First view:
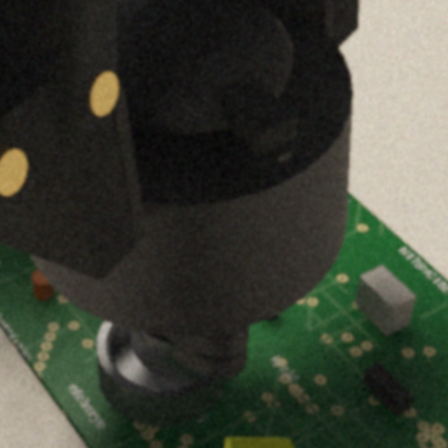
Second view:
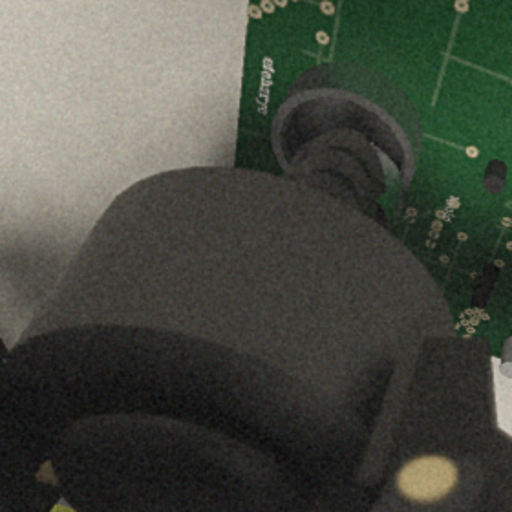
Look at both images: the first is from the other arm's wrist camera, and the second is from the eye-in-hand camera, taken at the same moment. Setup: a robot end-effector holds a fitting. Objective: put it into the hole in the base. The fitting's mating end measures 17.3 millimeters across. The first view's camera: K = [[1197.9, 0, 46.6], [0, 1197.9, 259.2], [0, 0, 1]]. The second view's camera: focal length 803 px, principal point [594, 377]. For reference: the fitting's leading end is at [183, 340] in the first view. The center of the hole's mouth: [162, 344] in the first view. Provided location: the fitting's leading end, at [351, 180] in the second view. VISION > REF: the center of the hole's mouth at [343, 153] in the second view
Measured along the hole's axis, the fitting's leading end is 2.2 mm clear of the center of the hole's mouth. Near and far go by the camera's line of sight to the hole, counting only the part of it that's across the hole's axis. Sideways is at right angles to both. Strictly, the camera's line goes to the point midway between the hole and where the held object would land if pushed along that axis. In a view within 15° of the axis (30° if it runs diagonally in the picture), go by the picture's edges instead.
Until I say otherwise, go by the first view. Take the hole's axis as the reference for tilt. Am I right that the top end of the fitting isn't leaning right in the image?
Yes

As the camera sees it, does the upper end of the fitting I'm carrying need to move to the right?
Yes

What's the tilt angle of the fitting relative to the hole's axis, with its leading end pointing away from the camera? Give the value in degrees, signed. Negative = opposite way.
3

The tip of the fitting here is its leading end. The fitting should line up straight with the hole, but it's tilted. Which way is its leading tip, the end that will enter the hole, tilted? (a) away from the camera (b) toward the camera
a

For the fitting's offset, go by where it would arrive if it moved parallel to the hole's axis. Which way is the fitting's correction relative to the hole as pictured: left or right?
Left
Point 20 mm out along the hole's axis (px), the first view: [165, 261]
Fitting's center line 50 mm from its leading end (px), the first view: [182, 112]
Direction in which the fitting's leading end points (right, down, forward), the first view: [0.09, 0.66, 0.75]
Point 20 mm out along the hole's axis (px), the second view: [308, 234]
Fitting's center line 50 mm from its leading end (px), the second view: [225, 429]
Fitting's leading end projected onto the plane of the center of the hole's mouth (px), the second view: [354, 171]
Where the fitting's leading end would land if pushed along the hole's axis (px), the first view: [183, 349]
